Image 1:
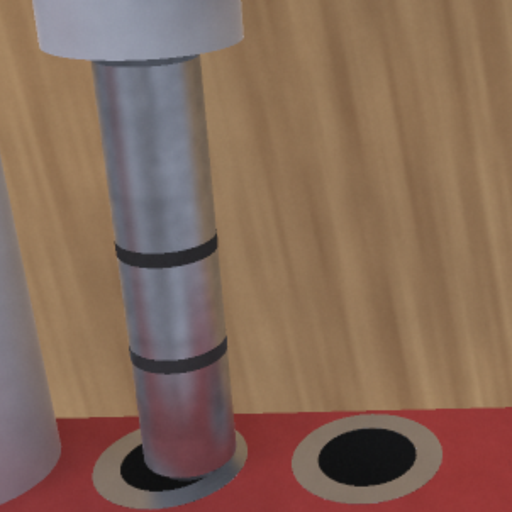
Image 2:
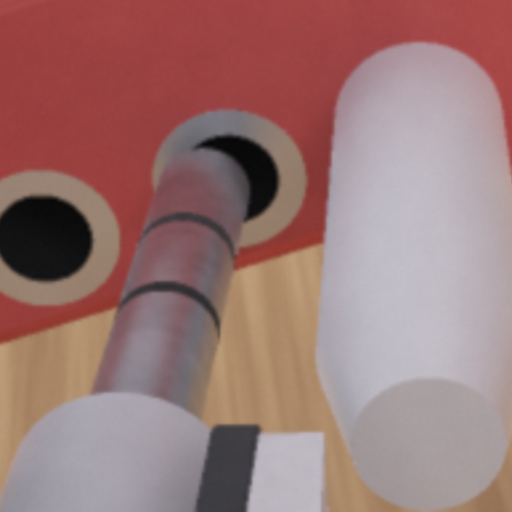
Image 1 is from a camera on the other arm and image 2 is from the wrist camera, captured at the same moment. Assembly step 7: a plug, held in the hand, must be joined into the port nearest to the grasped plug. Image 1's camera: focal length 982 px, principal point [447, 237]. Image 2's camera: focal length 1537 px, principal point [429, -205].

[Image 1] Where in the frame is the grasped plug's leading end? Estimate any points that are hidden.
[192, 461]
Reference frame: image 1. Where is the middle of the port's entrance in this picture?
[171, 461]
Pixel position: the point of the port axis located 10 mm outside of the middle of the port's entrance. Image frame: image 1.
[152, 338]
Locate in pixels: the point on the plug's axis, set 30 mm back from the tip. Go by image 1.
[144, 39]
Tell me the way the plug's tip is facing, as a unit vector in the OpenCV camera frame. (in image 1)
[0.00, 0.93, 0.38]
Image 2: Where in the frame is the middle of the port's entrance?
[229, 179]
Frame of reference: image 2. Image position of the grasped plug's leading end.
[205, 182]
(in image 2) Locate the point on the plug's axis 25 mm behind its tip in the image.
[141, 422]
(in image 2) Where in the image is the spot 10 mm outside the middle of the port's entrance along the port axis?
[213, 258]
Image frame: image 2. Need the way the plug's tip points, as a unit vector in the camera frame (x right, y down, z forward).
[0.00, -0.28, 0.96]
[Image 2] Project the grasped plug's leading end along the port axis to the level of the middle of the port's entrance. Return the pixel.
[206, 181]
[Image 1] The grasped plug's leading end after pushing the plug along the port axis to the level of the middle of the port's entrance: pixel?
[192, 464]
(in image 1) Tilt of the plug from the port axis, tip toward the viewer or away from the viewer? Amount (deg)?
0 degrees
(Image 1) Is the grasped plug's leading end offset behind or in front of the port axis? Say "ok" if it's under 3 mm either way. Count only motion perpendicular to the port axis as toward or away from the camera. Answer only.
ok
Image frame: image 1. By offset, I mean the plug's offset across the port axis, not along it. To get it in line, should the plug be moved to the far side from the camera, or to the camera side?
To the far side from the camera, 0.9 mm.
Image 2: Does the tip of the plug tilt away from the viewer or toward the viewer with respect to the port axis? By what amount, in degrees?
toward, 1 degree
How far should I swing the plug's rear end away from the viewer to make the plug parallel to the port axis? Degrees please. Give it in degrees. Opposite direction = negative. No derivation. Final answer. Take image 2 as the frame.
-1
